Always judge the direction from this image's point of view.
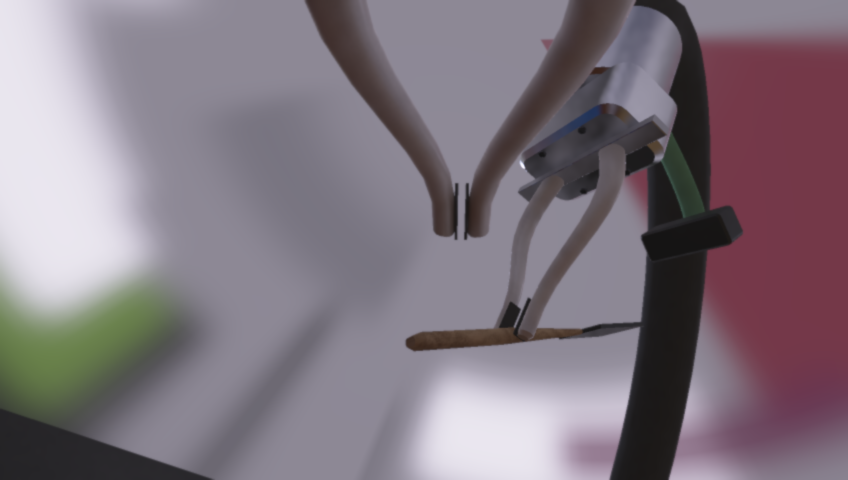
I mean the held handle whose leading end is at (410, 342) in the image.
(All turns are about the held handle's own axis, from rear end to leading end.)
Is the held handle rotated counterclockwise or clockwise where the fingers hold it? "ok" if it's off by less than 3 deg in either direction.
Counterclockwise
